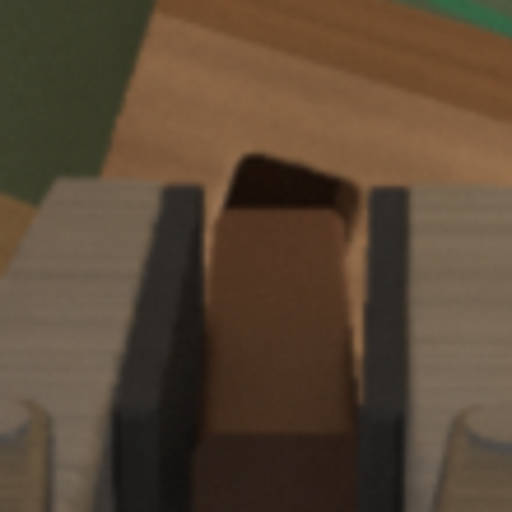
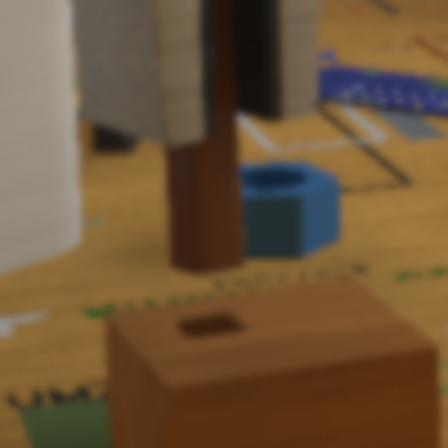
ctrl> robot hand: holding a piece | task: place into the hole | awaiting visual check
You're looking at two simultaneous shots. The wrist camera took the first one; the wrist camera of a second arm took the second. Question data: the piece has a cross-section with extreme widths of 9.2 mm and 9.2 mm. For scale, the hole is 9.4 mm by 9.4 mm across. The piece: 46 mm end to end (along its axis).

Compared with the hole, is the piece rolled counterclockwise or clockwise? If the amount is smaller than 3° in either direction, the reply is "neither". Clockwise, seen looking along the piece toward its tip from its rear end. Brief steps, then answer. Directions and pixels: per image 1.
Across its tip, its midline runs from [212, 272] to [343, 272]
Matched to the hole, that would run from [215, 253] to [340, 291]
So it's rolled about 17° counterclockwise
So: Counterclockwise
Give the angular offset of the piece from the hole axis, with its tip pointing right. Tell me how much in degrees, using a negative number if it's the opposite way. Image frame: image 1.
-2
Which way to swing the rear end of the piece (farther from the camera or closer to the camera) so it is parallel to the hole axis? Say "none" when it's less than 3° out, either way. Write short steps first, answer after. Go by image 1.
If it were straight, the piece would be seen about 22° from end-on
It's seen about 16° from end-on
Its rear end leans 22 - 16 = 6° closer to the camera, so its tip points farther from the camera
So: Farther
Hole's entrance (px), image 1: [283, 226]
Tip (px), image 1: [278, 272]
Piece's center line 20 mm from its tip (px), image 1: [278, 362]
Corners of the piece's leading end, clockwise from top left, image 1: [212, 208], [344, 208], [343, 335], [212, 335]
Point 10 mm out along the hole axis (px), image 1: [277, 276]
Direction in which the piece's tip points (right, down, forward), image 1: [-0.07, -0.20, 0.98]
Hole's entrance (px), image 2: [209, 324]
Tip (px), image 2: [207, 267]
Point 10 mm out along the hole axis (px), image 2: [207, 263]
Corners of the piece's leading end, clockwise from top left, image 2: [166, 268], [214, 258], [248, 266], [200, 276]
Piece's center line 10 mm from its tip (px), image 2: [204, 204]
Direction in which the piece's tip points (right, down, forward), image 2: [0.05, 0.99, 0.09]
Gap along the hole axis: 9.4 mm
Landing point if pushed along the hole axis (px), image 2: [209, 324]
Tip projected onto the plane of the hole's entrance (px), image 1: [283, 225]
